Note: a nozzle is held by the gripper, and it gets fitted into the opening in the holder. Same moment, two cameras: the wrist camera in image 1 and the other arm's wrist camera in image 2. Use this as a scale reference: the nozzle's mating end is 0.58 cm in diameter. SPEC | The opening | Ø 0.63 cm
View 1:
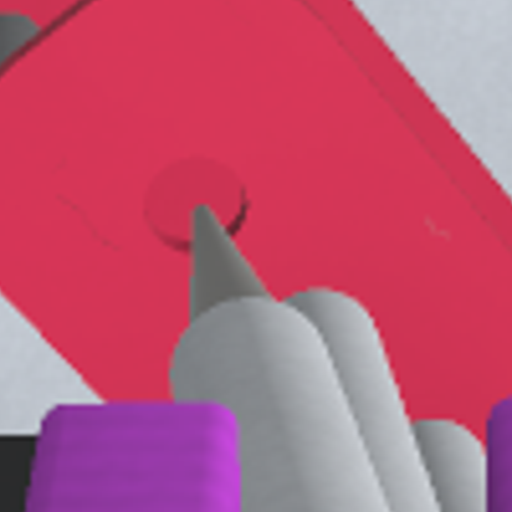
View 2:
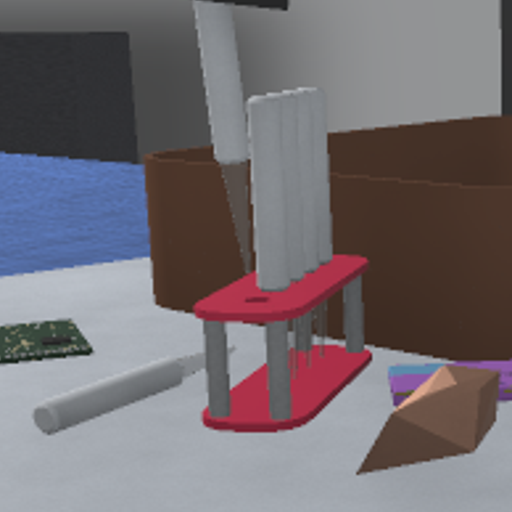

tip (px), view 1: (201, 214)
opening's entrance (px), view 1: (195, 205)
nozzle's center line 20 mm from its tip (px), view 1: (236, 328)
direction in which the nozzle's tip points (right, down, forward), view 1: [-0.15, -0.36, 0.92]
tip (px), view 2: (248, 272)
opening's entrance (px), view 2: (257, 299)
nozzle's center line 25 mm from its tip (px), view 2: (233, 163)
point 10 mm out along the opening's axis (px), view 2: (254, 257)
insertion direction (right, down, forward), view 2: [0.01, 0.97, 0.24]
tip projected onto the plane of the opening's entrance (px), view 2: (249, 301)
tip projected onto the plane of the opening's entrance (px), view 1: (192, 173)
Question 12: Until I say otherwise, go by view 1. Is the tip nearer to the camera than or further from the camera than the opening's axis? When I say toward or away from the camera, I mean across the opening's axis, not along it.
nearer
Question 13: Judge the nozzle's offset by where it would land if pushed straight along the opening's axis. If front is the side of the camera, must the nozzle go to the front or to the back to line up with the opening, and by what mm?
To the back, 2.1 mm.
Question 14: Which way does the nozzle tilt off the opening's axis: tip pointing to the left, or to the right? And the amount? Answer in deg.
1.2 degrees left
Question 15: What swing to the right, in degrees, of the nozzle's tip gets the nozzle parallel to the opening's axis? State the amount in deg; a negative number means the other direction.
1.2
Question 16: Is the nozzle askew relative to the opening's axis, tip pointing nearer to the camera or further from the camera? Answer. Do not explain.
further
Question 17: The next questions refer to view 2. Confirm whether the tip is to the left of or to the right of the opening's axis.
left
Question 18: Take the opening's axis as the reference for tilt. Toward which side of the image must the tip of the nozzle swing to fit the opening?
Left
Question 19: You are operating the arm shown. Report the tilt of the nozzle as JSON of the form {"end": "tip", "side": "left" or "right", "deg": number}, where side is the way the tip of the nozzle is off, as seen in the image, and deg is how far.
{"end": "tip", "side": "right", "deg": 4.1}
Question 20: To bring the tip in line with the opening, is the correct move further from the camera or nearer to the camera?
further
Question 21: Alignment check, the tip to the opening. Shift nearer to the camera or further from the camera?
further
